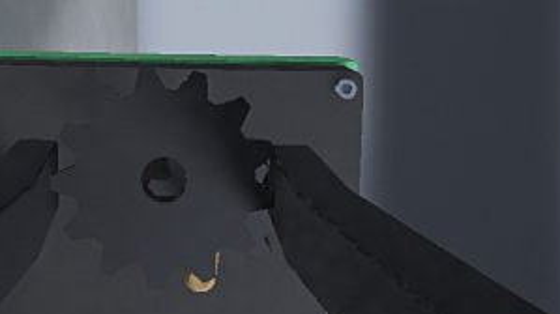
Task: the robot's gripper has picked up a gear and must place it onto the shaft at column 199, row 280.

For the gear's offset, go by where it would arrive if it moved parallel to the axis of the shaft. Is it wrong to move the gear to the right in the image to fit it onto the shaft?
No
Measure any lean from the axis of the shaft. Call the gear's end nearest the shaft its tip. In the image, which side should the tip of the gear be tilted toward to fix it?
Right
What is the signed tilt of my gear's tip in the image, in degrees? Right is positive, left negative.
-5°
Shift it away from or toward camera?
Away
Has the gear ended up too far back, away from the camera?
No
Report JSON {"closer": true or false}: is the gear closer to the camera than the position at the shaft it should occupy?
{"closer": true}
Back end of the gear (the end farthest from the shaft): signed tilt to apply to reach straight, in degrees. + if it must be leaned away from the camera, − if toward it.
9°
